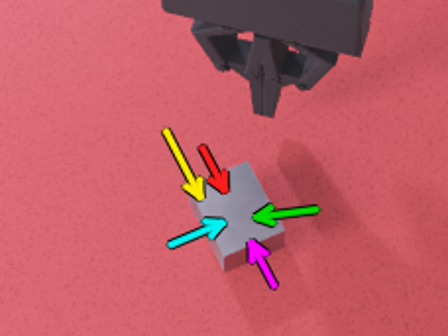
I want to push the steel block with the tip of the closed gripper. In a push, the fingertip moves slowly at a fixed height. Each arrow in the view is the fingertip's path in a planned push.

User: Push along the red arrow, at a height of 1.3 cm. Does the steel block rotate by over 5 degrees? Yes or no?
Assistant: No
